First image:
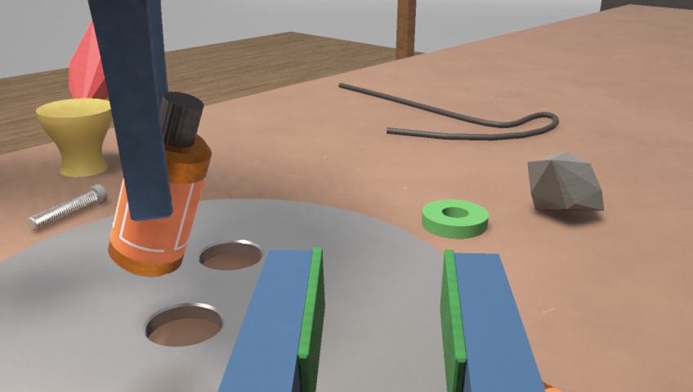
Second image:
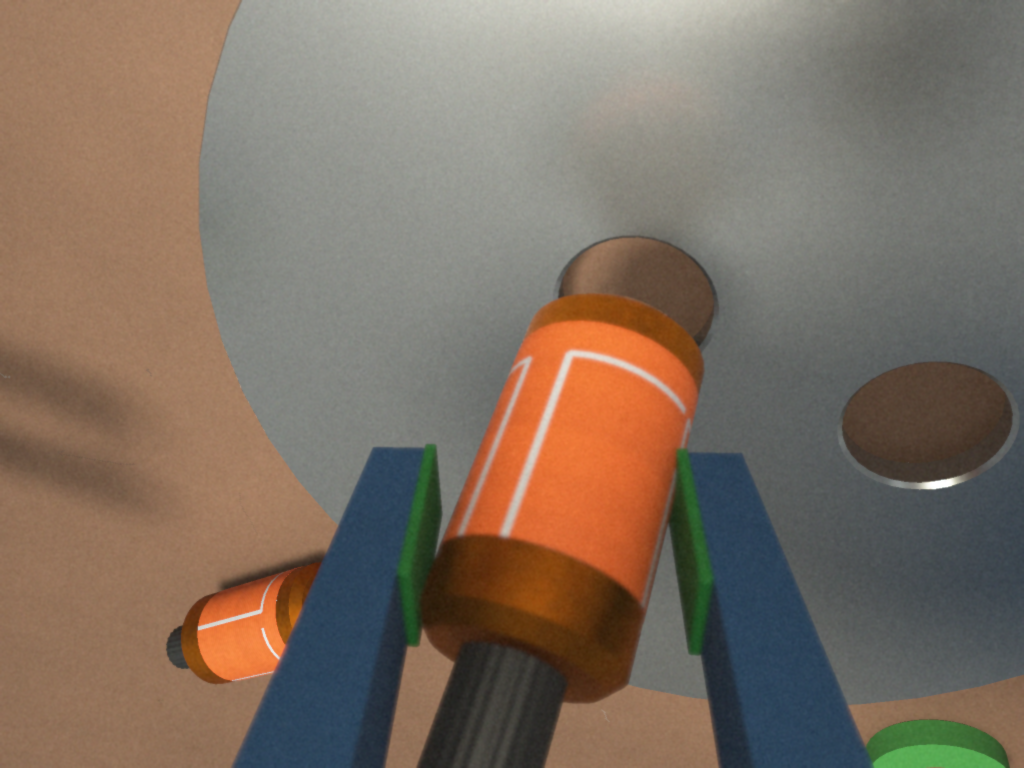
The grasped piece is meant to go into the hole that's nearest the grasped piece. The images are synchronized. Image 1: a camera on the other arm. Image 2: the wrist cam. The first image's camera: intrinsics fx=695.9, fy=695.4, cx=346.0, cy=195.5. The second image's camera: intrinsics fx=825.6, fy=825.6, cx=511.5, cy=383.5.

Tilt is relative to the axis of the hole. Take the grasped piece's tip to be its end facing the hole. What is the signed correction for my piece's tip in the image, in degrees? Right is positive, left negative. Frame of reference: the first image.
17°
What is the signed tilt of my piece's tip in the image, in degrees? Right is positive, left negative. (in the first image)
-17°
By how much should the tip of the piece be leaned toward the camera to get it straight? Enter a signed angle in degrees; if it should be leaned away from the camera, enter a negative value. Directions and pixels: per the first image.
9°
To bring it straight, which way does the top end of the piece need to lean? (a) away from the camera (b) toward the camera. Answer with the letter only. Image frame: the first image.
a
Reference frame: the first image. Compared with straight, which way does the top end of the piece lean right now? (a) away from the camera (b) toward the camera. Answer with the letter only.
b
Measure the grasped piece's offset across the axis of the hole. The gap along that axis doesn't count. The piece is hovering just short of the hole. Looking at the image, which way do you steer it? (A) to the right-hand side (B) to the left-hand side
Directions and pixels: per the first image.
A
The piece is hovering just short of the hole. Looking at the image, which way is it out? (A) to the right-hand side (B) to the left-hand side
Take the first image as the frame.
B
